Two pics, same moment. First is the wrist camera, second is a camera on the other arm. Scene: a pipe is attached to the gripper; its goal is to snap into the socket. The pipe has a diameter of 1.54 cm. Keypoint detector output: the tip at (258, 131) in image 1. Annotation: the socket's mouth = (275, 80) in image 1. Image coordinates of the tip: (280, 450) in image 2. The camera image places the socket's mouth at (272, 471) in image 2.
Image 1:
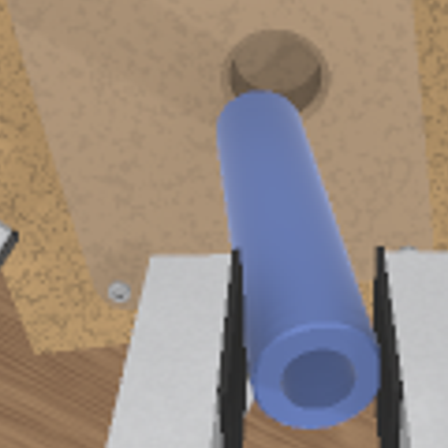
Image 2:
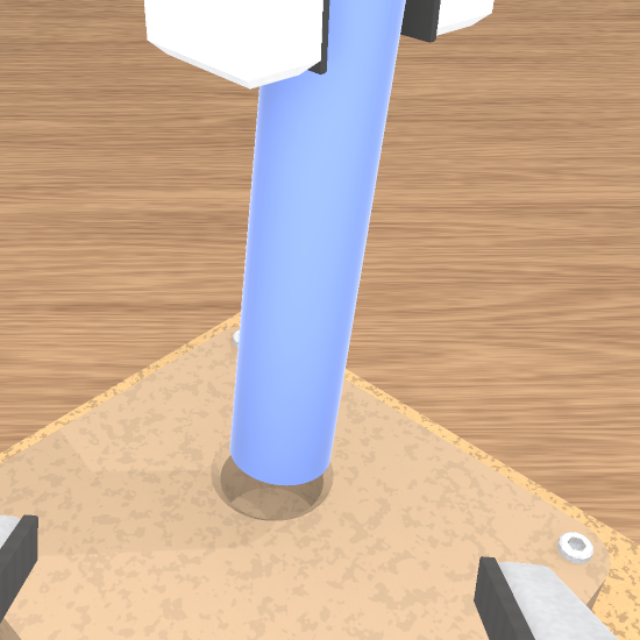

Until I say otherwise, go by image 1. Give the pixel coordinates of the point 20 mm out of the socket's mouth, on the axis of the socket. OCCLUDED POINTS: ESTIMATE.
(272, 126)
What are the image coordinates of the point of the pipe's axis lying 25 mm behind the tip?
(273, 193)
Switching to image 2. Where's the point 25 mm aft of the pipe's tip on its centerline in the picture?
(297, 308)
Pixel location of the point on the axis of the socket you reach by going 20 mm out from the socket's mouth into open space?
(274, 381)
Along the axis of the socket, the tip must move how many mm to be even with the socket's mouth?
11.1 mm
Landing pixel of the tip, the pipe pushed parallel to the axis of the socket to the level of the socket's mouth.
(278, 498)
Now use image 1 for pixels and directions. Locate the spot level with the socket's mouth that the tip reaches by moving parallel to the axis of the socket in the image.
(260, 105)
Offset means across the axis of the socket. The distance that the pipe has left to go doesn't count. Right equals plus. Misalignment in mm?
-2.3 mm
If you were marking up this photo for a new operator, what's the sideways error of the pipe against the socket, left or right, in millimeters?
Left, 2.3 mm
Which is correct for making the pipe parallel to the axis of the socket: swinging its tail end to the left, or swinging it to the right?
Left
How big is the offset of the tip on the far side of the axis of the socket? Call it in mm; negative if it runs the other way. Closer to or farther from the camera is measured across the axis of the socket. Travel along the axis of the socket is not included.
5.3
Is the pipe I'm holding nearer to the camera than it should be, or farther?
It's farther than it should be.
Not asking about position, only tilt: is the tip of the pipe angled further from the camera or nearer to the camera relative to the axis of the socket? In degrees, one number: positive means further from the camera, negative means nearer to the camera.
3.6
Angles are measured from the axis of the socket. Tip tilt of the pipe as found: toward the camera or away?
As found, the tip is tilted 3.6° away from the camera.
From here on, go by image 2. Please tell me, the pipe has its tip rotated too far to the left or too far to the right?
Too far to the left.
